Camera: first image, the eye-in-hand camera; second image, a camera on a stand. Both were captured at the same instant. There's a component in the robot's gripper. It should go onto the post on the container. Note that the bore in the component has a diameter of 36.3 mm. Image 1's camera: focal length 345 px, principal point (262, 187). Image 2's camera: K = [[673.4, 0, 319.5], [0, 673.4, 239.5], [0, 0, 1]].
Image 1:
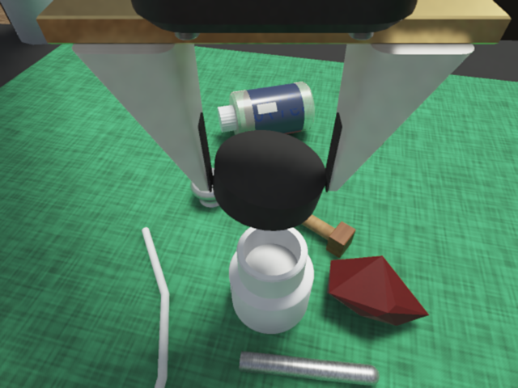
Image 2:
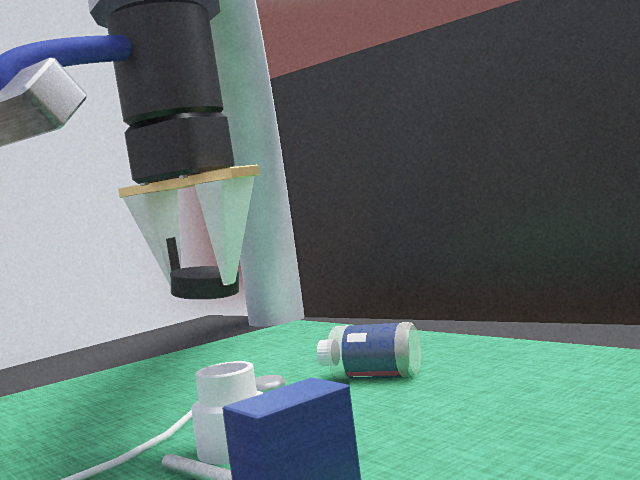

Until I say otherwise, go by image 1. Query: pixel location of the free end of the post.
(272, 249)

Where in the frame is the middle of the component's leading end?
(265, 188)

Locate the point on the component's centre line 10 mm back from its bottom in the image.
(270, 169)

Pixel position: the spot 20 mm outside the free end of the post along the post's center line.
(272, 224)

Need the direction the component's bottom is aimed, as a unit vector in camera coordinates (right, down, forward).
[-0.16, 0.68, 0.72]

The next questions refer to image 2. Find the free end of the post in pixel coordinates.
(224, 368)

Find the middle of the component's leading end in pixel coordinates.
(205, 292)

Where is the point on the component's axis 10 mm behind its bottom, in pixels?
(204, 275)

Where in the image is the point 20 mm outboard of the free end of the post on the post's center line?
(219, 335)

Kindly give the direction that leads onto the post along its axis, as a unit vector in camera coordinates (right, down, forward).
[0.13, 0.99, 0.05]

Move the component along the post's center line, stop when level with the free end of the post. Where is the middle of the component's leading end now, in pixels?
(215, 370)

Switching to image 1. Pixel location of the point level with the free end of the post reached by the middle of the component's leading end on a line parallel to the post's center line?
(265, 255)

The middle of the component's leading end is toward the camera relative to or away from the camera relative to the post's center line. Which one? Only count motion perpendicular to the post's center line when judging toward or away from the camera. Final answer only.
Toward

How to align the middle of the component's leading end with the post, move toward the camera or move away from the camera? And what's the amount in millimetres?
3.8 mm away

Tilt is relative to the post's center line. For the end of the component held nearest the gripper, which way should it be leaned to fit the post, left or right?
left

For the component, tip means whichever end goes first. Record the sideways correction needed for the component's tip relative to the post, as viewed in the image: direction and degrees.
Right, 9°

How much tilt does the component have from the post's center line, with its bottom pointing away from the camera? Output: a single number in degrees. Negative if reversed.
-1

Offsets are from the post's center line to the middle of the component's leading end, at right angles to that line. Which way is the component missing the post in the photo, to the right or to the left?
It's missing it to the left.

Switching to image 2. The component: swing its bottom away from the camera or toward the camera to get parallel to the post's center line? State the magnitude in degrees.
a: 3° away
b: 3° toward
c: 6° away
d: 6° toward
d

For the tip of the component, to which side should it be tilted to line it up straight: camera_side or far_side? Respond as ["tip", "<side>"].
["tip", "camera_side"]
